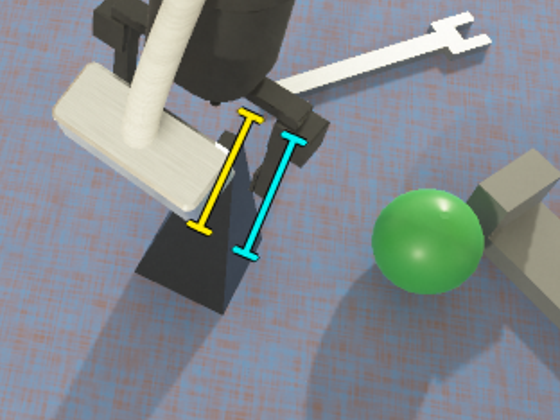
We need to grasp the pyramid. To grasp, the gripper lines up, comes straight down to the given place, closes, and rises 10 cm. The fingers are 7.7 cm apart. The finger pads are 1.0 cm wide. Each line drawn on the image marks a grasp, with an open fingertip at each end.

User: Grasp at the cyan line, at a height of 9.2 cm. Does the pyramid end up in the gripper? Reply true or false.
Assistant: false
